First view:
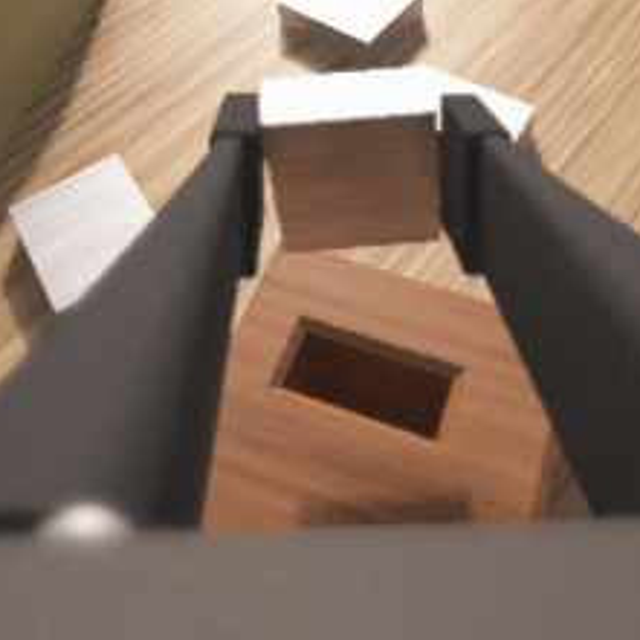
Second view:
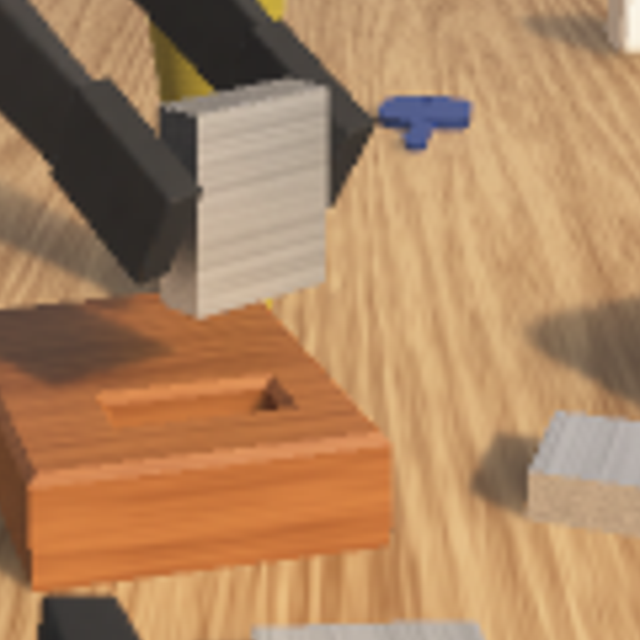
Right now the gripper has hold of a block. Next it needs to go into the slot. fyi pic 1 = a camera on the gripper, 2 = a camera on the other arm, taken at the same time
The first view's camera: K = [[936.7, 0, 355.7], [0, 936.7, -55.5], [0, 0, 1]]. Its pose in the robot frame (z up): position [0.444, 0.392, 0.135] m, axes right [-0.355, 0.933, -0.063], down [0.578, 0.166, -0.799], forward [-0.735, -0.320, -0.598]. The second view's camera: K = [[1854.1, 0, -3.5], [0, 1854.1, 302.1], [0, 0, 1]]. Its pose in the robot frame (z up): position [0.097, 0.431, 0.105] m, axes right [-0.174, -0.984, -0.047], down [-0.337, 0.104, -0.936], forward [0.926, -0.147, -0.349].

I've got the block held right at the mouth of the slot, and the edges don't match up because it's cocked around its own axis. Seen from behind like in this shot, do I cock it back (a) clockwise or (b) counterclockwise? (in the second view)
a

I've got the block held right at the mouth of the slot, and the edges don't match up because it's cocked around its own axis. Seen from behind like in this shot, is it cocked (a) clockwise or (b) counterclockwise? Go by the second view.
b

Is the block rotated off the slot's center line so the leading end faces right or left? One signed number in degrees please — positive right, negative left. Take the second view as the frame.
0

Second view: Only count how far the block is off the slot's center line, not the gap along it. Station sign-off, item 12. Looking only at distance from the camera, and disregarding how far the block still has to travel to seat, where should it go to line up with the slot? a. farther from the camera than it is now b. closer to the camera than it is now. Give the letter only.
a
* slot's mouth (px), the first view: (366, 378)
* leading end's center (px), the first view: (361, 225)
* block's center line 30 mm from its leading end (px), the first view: (347, 100)
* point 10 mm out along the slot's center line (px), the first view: (362, 346)
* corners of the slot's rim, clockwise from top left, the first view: (304, 325), (454, 373), (435, 436), (279, 382)
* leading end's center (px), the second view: (244, 293)
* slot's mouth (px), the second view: (195, 400)
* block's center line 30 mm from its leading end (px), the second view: (244, 104)
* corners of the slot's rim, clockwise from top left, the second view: (106, 397), (265, 378), (285, 403), (121, 423)
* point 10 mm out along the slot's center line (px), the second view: (194, 344)
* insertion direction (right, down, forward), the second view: [0.05, 0.94, 0.35]
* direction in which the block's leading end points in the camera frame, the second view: [0.04, 0.94, 0.34]
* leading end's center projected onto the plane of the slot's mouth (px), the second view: (244, 429)
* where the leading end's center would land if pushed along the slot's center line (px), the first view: (368, 303)
